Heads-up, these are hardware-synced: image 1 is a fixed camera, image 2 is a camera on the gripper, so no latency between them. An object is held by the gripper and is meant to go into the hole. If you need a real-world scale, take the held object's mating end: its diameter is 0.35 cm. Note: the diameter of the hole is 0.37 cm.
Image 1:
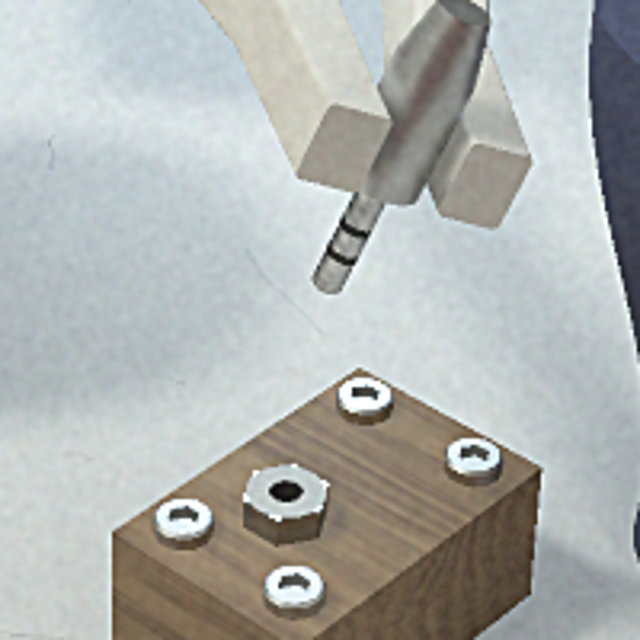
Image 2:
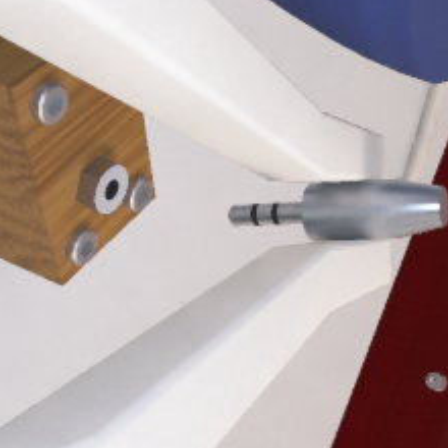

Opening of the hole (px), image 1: x=286, y=491
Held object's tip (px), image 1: x=324, y=287
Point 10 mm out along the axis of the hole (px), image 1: x=288, y=418
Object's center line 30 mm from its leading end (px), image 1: x=444, y=51
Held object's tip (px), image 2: x=231, y=215
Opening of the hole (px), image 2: x=111, y=189
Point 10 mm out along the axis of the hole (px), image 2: x=160, y=209
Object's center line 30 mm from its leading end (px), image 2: x=411, y=207
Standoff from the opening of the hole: 24.4 mm
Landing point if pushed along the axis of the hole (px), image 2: x=107, y=166
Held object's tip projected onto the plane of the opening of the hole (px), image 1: x=317, y=470
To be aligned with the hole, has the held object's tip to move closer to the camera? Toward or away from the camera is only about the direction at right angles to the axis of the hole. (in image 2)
No
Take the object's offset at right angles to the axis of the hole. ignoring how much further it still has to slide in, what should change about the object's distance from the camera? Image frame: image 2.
make it farther
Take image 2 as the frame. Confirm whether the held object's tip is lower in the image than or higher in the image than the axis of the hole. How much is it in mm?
Higher, 3.4 mm
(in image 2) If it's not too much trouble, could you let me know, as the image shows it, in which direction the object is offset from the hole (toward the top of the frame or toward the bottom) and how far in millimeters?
Toward the top of the frame, 3.4 mm
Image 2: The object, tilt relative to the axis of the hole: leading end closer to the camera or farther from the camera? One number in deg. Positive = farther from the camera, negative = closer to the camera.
4
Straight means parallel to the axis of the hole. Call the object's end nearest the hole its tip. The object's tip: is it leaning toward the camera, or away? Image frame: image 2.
away
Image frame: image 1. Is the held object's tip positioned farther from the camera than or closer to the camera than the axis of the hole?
Farther
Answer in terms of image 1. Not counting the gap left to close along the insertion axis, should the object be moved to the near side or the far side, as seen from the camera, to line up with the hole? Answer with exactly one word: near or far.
near
